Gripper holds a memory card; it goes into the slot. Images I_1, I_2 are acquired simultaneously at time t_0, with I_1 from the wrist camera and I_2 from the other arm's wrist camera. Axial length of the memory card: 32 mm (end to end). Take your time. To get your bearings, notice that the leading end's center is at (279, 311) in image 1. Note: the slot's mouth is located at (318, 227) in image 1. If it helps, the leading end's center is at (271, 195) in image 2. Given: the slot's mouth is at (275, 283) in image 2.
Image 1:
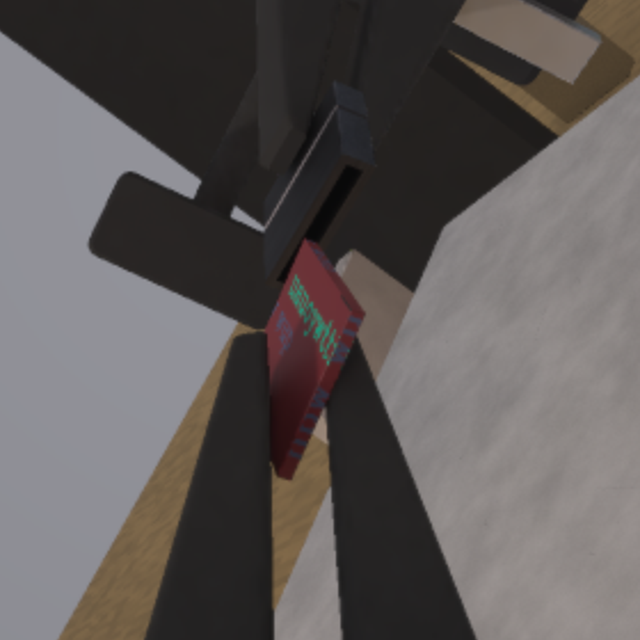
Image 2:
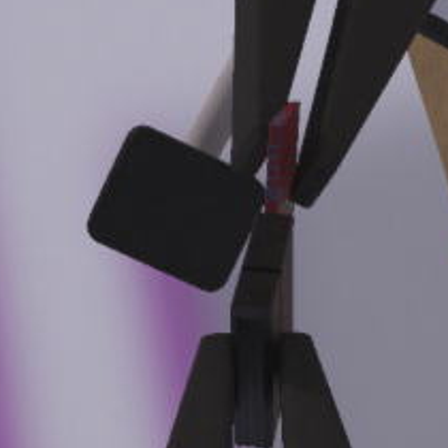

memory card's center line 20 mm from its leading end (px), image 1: (303, 360)
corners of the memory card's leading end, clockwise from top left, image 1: (304, 238), (316, 243), (255, 383), (243, 378)
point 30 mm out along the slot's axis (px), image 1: (329, 358)
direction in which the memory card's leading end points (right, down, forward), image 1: [-0.17, -0.19, 0.97]
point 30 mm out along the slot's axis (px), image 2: (298, 183)
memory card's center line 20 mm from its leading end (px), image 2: (284, 173)
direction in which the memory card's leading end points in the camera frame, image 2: [-0.16, 0.20, -0.97]
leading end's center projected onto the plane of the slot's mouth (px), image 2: (261, 232)
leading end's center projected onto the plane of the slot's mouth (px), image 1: (278, 268)

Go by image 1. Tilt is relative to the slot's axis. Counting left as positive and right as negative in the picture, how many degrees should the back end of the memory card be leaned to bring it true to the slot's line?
9°

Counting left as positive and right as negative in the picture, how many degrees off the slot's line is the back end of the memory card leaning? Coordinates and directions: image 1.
-9°

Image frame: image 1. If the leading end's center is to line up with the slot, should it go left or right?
right

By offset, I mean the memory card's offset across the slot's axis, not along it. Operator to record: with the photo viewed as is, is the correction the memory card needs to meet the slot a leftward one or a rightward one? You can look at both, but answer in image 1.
Rightward

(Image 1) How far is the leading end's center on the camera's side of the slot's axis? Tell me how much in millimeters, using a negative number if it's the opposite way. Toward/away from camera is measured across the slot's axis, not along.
-7.7

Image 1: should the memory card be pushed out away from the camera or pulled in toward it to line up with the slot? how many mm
pulled in toward the camera, 7.7 mm

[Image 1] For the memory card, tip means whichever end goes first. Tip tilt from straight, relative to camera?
20° away from the camera.

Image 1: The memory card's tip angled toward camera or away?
away

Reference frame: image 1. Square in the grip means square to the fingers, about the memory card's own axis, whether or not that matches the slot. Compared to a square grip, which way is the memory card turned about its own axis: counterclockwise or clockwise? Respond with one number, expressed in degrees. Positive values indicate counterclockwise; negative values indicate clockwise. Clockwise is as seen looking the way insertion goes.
-26
